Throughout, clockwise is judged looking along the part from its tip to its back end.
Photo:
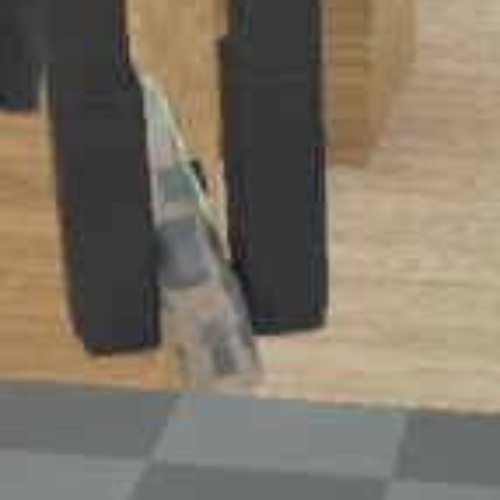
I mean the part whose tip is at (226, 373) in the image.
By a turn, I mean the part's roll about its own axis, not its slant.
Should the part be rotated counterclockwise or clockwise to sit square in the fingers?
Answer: clockwise

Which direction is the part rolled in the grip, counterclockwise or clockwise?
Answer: counterclockwise
